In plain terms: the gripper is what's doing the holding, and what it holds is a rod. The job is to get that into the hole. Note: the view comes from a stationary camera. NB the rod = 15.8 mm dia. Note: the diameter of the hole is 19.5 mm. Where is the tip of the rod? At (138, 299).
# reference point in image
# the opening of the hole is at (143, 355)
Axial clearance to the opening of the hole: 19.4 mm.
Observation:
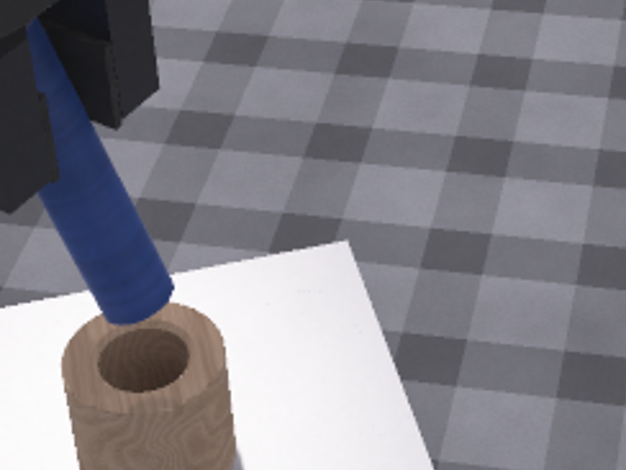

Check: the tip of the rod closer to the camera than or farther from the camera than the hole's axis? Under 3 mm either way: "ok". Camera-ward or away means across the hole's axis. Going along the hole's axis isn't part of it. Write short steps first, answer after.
Lower end at (138, 299), hole at (143, 355)
Gap along the axis ≈ 19.4 mm
Pushed straight in, it lands at (148, 367)
Its miss has a component of 12.9 px closer to the camera
Scale that way ≈ 3.27 px/mm
Offset = 12.9 / 3.27 = 3.9 mm
Answer: closer
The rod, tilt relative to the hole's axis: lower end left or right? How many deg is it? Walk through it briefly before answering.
Lower end at (138, 299)
30 mm back along its center line: (78, 185)
If it were straight, that would be at (121, 185)
The difference has a component of 42.8 px left
At about 5.14 px/mm, that's 42.8 / 5.14 = 8.3 mm
Its rear end leans asin(8.3 / 30) = 16° that way, so its lower end points right
Answer: right, 16°
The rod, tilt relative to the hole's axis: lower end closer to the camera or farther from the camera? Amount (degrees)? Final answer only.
closer, 8°
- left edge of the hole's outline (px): (97, 362)
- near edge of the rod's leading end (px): (140, 321)
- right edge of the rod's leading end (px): (174, 284)
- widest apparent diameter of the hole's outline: 92 px
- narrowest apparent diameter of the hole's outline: 63 px
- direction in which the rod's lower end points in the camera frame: [0.33, 0.80, 0.50]
